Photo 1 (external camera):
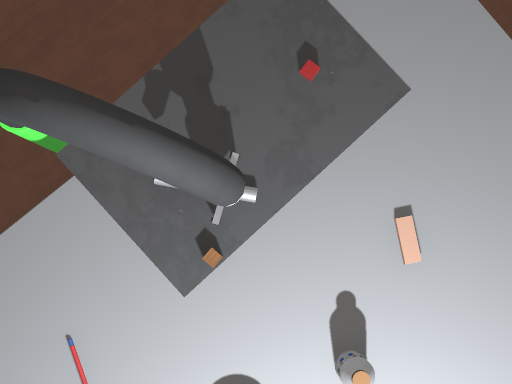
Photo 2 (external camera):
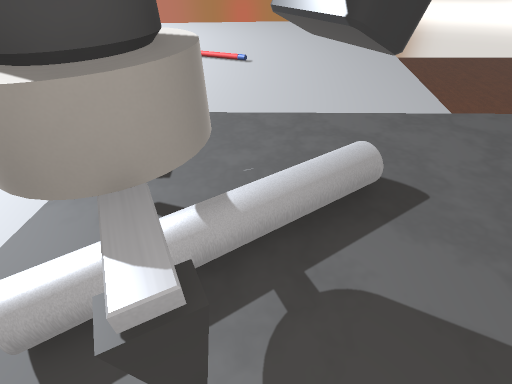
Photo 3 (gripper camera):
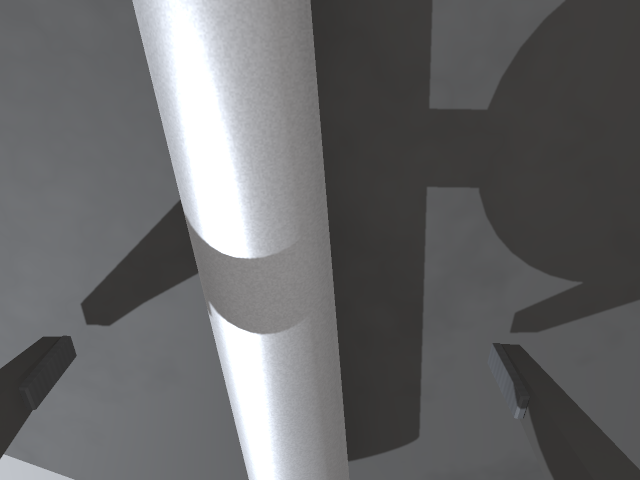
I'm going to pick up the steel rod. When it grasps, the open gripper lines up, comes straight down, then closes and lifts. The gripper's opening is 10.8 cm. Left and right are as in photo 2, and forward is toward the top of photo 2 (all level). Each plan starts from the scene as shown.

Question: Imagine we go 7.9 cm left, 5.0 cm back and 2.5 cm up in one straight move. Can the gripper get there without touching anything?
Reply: Yes.

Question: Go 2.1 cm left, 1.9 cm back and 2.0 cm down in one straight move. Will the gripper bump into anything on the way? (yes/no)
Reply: yes

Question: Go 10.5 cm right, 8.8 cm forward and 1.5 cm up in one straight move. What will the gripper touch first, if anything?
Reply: Nothing
